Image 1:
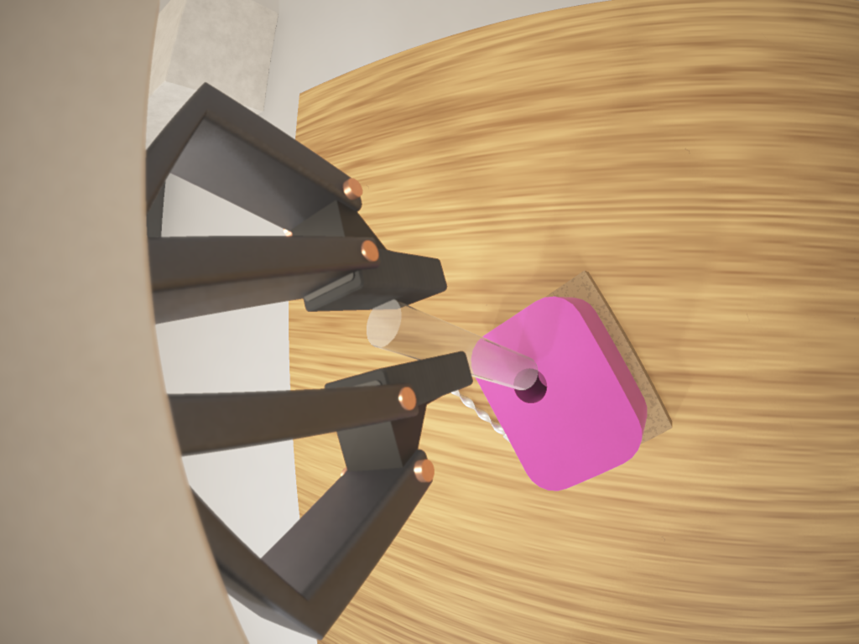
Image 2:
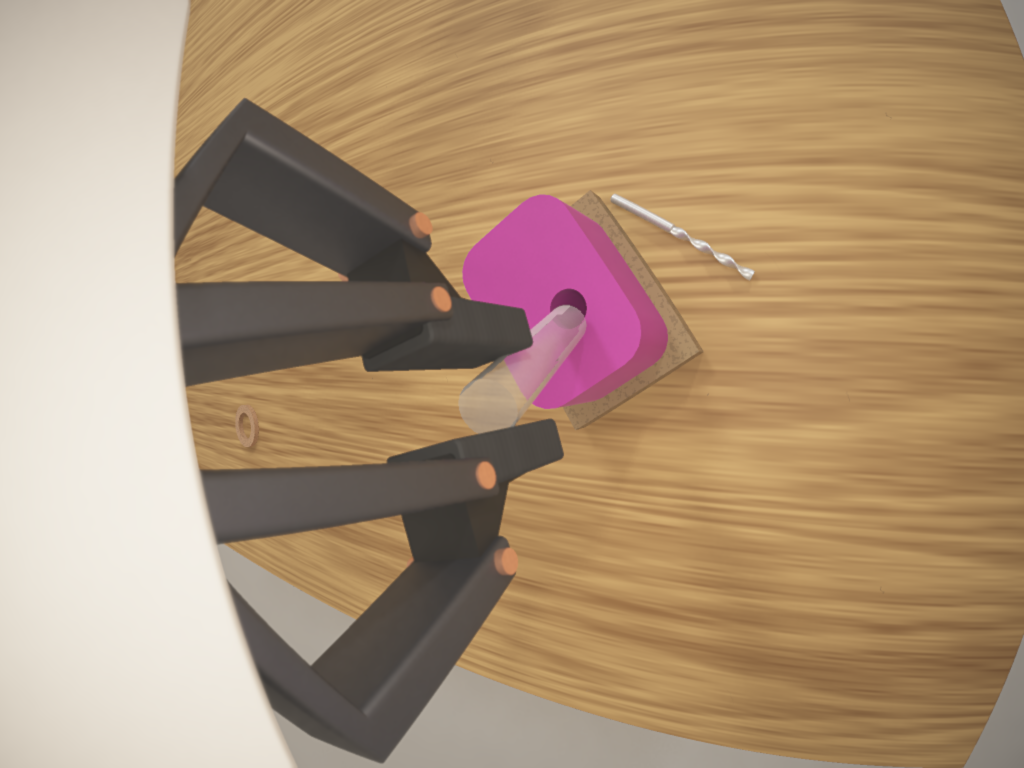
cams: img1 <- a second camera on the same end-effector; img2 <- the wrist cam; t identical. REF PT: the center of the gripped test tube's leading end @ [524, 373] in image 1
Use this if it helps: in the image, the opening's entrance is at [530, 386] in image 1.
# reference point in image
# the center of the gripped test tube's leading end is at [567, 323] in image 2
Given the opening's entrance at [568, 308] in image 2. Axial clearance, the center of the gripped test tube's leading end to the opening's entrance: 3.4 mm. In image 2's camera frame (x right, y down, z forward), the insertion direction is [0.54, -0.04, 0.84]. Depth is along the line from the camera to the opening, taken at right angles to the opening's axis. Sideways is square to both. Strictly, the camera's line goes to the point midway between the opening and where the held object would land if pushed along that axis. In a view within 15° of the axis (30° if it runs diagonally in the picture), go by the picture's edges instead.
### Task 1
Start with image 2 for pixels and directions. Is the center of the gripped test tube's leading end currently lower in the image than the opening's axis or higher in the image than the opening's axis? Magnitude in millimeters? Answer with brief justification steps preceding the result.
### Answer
Tip at [567, 323], opening at [568, 308]
Gap along the axis ≈ 3.4 mm
Pushed straight in, it lands at [572, 324]
Its miss has a component of 14.6 px toward the bottom of the picture
Scale that way ≈ 2.96 px/mm
Offset = 14.6 / 2.96 = 4.9 mm
So: lower, 4.9 mm
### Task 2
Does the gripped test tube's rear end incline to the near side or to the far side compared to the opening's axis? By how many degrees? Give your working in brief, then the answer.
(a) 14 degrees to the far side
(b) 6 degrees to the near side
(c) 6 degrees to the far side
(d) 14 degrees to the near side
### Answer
Tip at [567, 323]
50 mm back along its center line: [521, 373]
If it were straight, that would be at [480, 311]
The difference has a component of 43.2 px to the near side
At about 3.48 px/mm, that's 43.2 / 3.48 = 12.4 mm
Its rear end leans asin(12.4 / 50) = 14° that way, so its tip points to the far side
So: d
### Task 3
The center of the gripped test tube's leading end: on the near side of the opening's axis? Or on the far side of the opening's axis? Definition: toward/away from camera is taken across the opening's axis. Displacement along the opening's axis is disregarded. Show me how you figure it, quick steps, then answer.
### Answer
Image 2: tip at [567, 323], opening at [568, 308]
Image 1: tip at [524, 373], opening at [530, 386]
Let g be the gap along the axis, d the offset away from image 2's camera, and s the offset downward in image 2
s ≈ 4.9 mm
In image 2 it looks -0.9 mm out along the axis: 0.44 g + 0.9 d - 0.03 s = -0.9
In image 1 it looks -0.3 mm out along the axis: 0.36 g - 0.67 d - 0.65 s = -0.3
Solving: g = 3.4 mm, d = -2.5 mm
So: near side
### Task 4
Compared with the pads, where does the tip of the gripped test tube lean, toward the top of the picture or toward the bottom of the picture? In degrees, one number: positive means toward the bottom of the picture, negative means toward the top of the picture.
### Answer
-20
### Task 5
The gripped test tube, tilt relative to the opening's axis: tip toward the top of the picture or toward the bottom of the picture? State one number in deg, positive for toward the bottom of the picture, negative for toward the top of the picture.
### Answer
-15
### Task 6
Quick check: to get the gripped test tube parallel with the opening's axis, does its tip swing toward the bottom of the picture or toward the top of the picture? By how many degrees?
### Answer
down, 15 degrees
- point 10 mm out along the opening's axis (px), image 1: [521, 390]
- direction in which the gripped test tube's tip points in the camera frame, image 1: [0.67, 0.27, 0.69]
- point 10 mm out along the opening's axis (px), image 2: [554, 306]
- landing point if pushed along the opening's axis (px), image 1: [526, 372]
